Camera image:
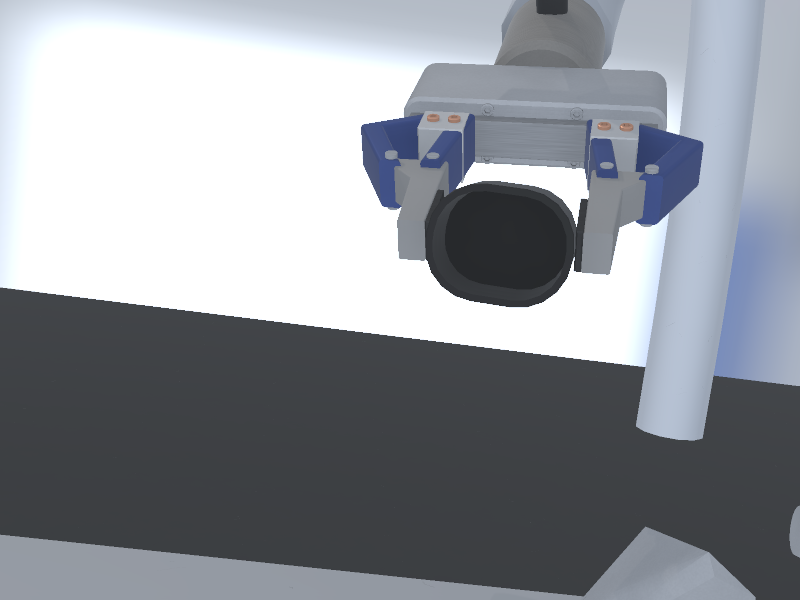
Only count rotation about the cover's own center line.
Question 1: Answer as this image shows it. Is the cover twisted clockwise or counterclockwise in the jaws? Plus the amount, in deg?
Clockwise, 4°
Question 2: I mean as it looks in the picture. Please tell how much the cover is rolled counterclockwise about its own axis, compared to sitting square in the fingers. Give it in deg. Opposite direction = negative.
-4
